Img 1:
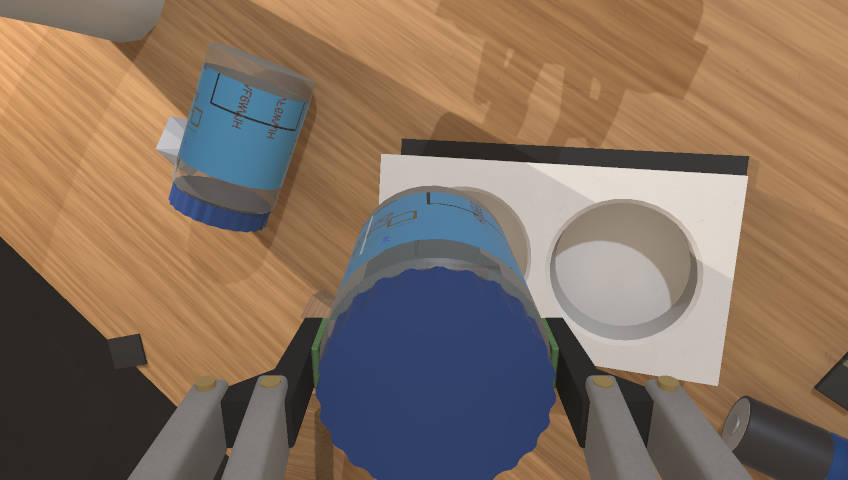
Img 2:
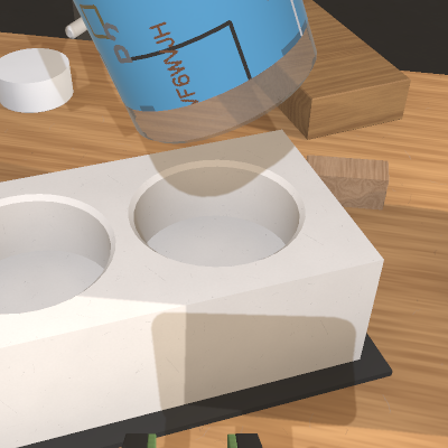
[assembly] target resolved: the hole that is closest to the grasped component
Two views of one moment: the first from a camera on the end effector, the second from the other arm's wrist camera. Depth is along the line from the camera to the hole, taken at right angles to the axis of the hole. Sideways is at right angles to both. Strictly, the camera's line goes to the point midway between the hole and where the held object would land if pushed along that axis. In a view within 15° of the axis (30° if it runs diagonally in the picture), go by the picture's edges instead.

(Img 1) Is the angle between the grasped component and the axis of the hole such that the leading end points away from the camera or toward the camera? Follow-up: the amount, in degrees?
Away, 11°
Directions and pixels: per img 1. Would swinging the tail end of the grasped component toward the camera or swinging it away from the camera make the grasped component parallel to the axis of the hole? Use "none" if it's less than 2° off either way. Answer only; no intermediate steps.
Away
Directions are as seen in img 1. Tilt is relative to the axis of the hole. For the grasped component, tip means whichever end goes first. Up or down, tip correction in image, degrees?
Down 19°
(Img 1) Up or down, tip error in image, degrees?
Up 19°
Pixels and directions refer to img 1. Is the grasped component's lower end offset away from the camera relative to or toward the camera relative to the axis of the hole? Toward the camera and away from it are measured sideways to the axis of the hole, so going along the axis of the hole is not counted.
Toward
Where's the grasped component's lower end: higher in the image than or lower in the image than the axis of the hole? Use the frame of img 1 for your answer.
Higher
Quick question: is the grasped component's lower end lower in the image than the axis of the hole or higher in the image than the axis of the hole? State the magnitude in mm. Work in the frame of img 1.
Higher, 5.1 mm
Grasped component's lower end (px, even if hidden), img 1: (431, 259)
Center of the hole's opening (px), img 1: (462, 255)
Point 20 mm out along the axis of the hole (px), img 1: (451, 261)
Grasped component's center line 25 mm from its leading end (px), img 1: (432, 282)
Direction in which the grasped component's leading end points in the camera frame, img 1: [0.00, -0.32, 0.95]
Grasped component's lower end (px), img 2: (224, 91)
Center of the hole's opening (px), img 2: (216, 208)
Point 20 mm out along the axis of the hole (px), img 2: (216, 164)
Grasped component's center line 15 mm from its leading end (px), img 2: (207, 48)
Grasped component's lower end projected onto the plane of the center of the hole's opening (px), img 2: (221, 217)
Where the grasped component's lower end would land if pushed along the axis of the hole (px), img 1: (463, 243)
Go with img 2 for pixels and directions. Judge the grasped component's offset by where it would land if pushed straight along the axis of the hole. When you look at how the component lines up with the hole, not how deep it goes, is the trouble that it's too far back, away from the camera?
No
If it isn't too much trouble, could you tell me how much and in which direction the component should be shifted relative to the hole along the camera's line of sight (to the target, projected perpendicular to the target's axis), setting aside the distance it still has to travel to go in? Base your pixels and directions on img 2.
5.7 mm away from the camera
